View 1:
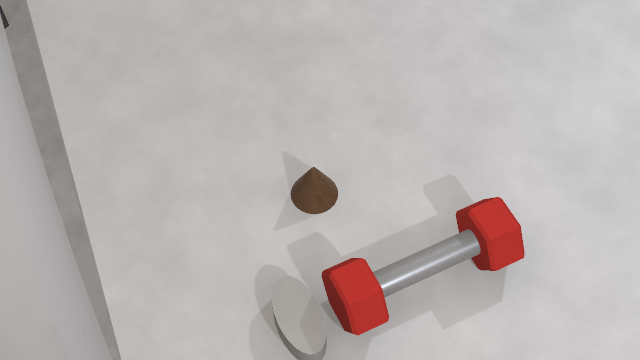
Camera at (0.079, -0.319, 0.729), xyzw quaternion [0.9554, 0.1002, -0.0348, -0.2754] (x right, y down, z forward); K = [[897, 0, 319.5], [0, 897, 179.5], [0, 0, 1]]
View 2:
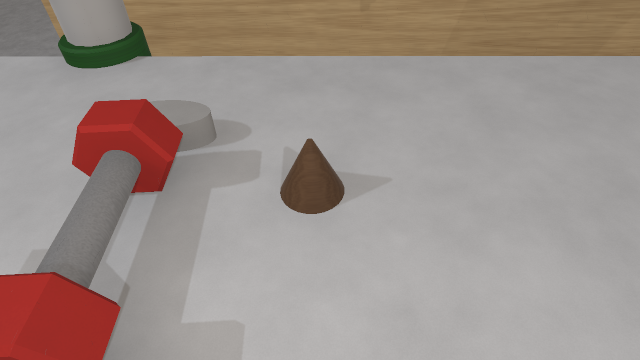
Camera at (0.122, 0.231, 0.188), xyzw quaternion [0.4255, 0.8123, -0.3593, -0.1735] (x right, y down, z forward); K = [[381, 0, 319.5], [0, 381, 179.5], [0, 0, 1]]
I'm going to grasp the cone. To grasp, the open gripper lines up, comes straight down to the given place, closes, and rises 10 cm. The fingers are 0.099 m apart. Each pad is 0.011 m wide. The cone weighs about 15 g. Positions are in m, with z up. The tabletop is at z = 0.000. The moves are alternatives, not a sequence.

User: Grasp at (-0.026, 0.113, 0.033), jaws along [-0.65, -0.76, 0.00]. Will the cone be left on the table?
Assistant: No.

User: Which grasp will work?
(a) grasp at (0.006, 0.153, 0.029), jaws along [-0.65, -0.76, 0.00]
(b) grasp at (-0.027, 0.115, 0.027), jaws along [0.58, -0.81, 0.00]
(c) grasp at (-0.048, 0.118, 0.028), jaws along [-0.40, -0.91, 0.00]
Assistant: (b)

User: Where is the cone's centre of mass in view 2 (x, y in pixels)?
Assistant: (311, 177)

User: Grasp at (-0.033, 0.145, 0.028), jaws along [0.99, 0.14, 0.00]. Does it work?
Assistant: No
